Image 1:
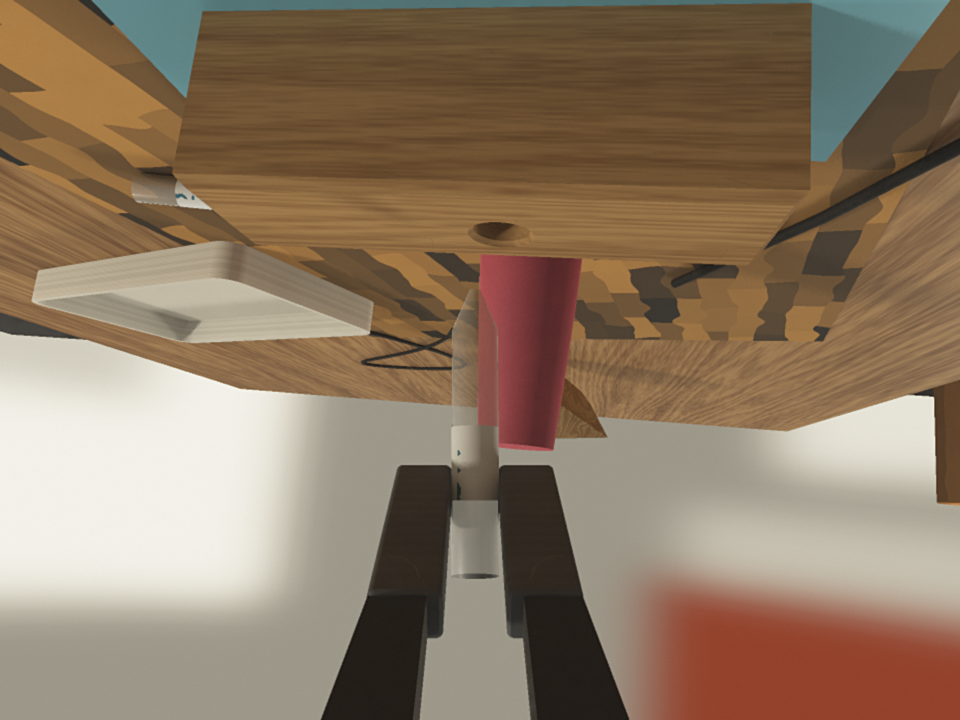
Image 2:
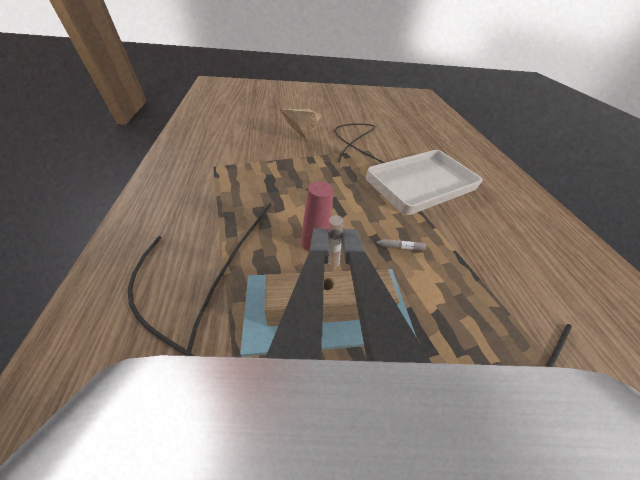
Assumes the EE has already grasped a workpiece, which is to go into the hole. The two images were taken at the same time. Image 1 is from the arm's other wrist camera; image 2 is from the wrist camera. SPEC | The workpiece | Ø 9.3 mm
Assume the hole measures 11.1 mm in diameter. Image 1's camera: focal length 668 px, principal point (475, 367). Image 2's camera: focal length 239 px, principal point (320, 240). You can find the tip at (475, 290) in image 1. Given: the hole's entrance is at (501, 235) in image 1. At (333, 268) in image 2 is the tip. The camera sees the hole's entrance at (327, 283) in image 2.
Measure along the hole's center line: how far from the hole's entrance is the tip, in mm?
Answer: 9 mm

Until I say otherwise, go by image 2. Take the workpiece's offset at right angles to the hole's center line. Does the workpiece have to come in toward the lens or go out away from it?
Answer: in

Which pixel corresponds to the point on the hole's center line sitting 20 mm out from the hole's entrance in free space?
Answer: (329, 270)

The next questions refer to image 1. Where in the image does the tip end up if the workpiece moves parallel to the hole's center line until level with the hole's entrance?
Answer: (478, 251)

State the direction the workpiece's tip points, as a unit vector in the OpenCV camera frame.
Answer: [0.00, -0.98, 0.19]

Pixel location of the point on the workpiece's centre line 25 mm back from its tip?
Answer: (475, 410)

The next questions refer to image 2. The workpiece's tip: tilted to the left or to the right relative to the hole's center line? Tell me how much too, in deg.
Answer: 5° right

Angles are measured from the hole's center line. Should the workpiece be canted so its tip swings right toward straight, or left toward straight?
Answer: Left

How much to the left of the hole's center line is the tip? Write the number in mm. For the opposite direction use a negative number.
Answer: -2

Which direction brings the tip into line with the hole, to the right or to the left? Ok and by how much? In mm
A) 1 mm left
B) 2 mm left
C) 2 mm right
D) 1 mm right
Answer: B

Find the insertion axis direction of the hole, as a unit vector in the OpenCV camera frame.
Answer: [-0.08, 0.65, 0.76]

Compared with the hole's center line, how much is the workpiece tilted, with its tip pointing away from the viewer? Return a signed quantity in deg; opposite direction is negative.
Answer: 2

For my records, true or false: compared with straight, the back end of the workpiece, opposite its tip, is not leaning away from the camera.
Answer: True

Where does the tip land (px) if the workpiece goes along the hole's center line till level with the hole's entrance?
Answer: (332, 273)
